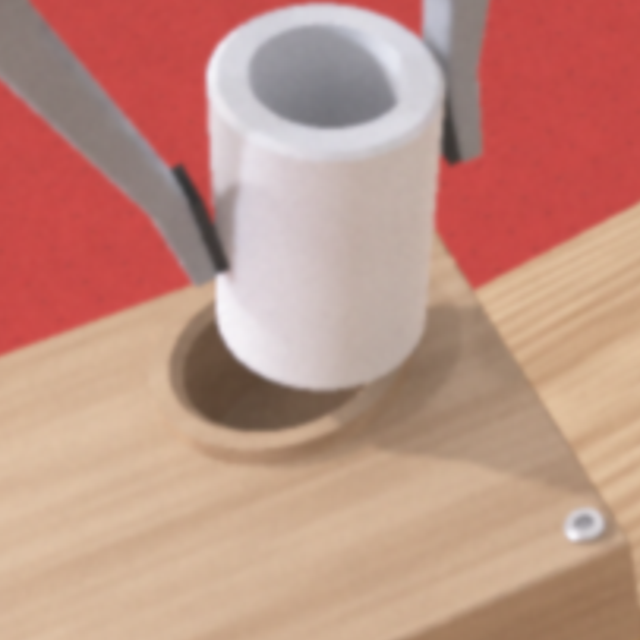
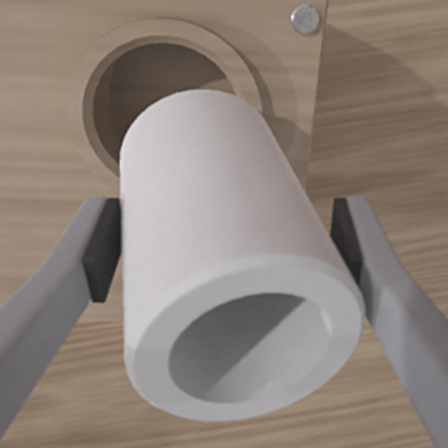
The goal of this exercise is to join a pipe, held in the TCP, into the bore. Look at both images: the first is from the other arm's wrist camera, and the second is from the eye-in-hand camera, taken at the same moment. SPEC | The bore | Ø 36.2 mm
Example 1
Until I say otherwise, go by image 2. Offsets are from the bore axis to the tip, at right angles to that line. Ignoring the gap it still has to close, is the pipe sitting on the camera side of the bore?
No
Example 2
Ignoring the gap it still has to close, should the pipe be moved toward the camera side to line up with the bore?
Yes
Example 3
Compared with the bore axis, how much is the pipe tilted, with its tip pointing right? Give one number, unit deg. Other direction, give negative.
-12
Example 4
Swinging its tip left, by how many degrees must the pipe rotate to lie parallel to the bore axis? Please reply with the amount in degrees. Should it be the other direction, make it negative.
-12
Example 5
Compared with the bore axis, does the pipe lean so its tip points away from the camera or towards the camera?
Towards
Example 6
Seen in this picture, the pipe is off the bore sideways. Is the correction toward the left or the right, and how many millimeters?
Toward the left, 9.6 mm
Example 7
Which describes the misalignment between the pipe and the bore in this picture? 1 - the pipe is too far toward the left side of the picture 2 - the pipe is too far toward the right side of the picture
2
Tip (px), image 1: (322, 310)
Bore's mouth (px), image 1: (279, 349)
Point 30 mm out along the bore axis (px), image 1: (239, 225)
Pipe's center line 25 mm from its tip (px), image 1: (324, 208)
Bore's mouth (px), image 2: (166, 119)
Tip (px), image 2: (199, 161)
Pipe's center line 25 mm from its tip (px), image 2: (218, 228)
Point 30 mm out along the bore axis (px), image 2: (150, 168)
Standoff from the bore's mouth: 10.9 mm
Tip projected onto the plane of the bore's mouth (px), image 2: (201, 144)
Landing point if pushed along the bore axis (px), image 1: (335, 353)
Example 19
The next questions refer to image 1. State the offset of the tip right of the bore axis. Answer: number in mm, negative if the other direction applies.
+9.3
